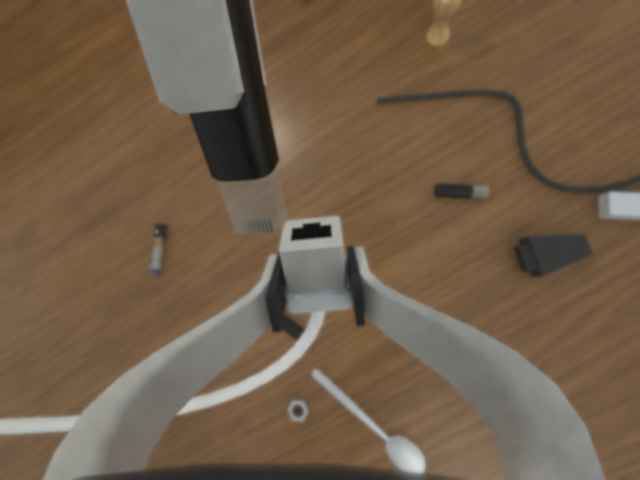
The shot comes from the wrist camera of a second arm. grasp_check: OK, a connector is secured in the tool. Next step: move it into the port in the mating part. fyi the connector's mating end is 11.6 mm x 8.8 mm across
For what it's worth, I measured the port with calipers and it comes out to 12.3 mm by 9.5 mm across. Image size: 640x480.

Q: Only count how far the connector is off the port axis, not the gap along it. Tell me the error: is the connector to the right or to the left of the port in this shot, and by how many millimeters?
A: To the left, 13 millimeters

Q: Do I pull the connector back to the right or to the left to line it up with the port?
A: right

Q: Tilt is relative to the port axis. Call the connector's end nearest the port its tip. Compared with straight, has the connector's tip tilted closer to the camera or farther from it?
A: Farther from the camera.

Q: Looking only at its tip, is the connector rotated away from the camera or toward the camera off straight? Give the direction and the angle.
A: Away from the camera, 4°

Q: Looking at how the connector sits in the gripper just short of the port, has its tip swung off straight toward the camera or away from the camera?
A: Its tip has swung 4° away from the camera.

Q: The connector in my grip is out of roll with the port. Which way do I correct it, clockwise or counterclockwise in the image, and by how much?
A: Counterclockwise, by 8°.

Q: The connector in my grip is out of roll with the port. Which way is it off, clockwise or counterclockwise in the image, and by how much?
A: Clockwise, by 8°.

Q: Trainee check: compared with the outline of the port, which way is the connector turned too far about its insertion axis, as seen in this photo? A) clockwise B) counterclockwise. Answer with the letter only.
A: A

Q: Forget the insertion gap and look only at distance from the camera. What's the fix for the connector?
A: Move it away from the camera.
